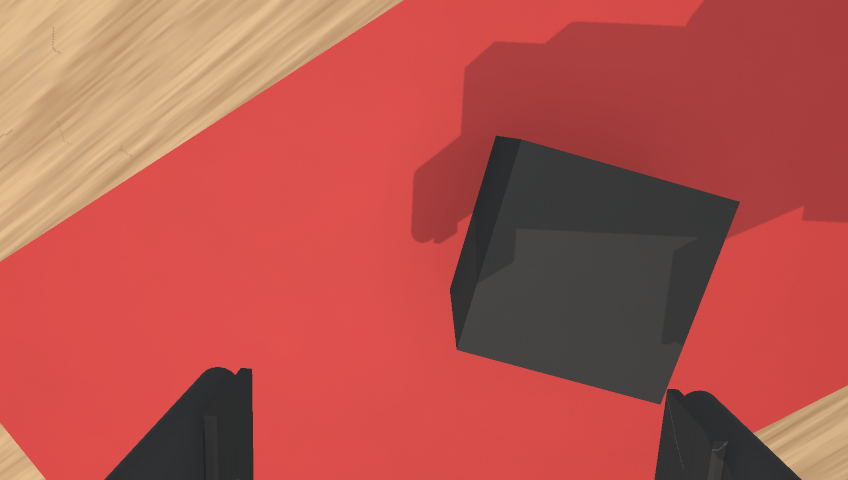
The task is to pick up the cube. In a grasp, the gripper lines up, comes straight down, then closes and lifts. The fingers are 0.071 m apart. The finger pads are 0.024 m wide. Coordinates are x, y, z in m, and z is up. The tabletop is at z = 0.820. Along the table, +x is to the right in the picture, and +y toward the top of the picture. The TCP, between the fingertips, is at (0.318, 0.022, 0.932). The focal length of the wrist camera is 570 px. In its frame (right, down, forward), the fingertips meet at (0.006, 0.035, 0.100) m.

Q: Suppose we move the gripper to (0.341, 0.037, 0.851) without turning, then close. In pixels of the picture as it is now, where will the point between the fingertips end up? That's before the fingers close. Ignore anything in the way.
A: (520, 255)

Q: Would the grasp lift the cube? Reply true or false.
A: false
